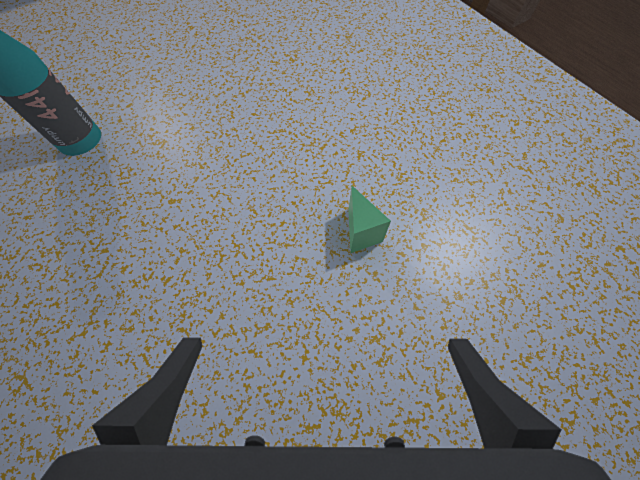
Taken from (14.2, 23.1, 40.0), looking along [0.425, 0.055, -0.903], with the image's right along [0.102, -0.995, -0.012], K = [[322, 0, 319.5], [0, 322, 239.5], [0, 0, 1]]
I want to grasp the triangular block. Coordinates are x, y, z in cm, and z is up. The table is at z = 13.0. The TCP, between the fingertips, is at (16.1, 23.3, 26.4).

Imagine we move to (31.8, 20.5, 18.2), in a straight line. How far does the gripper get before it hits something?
All the way

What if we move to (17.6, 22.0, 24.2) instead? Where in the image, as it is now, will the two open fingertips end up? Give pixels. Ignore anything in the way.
(251, 317) and (458, 318)

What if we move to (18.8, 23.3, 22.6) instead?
(238, 300) and (421, 301)

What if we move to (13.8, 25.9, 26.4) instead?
(120, 396) and (383, 398)

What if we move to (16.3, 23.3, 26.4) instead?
(203, 335) and (448, 336)
